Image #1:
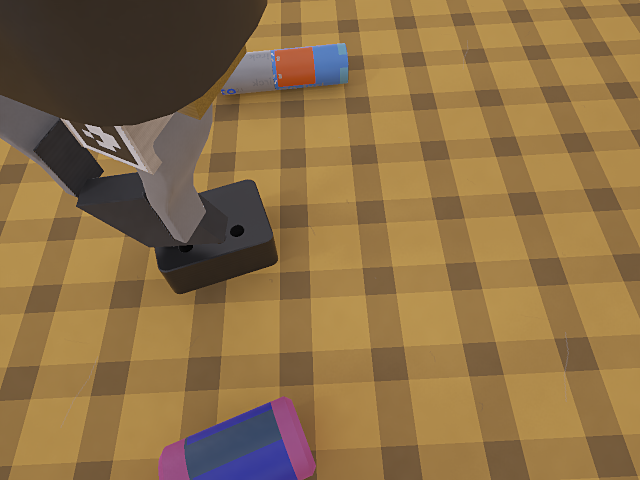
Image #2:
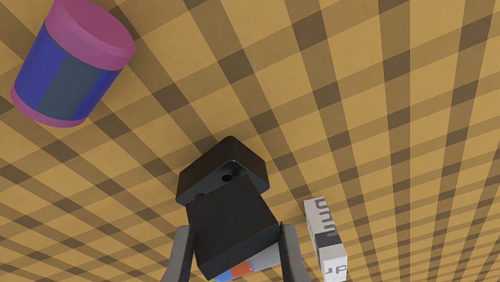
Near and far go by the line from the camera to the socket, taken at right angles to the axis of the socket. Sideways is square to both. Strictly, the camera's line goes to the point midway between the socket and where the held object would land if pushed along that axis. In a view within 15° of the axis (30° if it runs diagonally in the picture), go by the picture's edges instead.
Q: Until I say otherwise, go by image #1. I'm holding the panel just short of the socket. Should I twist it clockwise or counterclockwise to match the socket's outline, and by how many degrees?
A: Counterclockwise, 26.1 degrees.
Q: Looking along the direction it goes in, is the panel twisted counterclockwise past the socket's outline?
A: No.
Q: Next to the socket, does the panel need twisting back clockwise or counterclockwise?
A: counterclockwise
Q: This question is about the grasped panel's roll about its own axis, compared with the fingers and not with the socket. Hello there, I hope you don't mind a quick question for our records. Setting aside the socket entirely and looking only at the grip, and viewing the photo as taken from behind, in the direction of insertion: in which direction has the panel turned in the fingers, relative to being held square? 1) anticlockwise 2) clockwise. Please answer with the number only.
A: 1
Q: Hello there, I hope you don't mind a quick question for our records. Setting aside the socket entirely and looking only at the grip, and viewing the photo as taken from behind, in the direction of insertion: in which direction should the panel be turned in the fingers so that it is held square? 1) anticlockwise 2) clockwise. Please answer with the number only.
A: 2
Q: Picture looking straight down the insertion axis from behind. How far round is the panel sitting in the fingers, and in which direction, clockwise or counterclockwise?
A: 19.8° counterclockwise
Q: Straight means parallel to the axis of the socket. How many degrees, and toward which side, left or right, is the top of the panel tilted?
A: 20.3 degrees, left
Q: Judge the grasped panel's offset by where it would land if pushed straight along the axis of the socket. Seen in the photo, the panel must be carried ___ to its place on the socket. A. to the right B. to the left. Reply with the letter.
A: A
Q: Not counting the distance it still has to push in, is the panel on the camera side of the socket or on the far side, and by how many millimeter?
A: On the camera side, 1.2 mm.
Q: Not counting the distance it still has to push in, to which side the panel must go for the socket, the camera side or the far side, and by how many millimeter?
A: To the far side, 1.2 mm.
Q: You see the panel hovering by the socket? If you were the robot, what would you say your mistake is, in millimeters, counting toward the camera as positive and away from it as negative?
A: +1.2 mm
